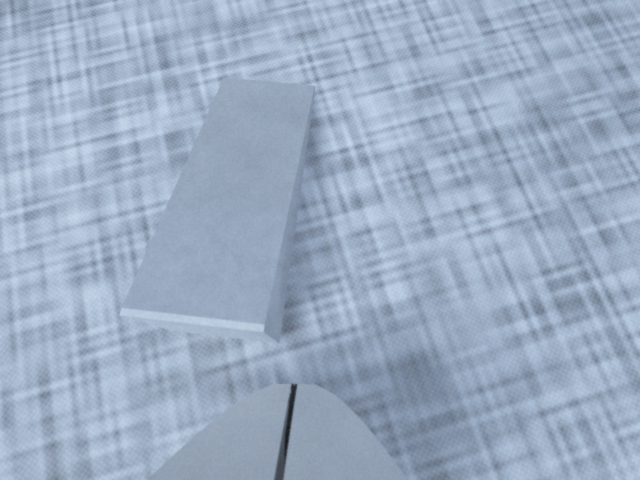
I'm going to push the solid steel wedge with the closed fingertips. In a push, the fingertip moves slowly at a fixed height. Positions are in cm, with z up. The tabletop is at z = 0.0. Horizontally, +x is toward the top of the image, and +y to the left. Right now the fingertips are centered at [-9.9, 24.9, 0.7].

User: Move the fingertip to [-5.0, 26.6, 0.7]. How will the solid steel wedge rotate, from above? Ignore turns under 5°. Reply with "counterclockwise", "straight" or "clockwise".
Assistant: straight
